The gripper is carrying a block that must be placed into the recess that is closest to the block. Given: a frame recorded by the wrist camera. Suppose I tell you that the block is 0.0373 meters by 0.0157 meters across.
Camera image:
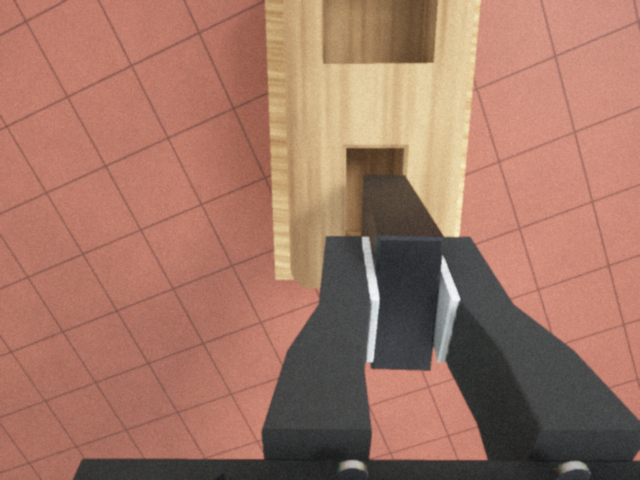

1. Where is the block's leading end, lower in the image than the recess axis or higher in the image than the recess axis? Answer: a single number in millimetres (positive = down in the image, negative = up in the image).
4.0

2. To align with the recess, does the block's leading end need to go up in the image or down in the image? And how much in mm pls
4.0 mm up
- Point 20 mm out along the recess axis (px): x=377, y=215
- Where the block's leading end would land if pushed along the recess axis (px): x=378, y=212

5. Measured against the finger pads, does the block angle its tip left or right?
Right
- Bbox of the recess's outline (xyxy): [345, 148, 404, 254]

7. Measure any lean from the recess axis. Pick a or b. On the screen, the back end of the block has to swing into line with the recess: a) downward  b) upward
b

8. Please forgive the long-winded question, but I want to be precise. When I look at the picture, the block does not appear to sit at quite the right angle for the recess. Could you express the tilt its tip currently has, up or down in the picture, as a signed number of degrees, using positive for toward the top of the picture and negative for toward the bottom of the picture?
+2°
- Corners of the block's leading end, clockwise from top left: x=365, y=176, x=402, y=176, x=396, y=263, x=361, y=263

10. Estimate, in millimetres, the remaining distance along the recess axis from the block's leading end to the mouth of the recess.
Hard to tell from nearly end-on: probably 4 to 24 mm. A look from the side would help.
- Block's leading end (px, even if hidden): x=381, y=221
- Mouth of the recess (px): x=373, y=203
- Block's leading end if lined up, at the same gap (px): x=376, y=211
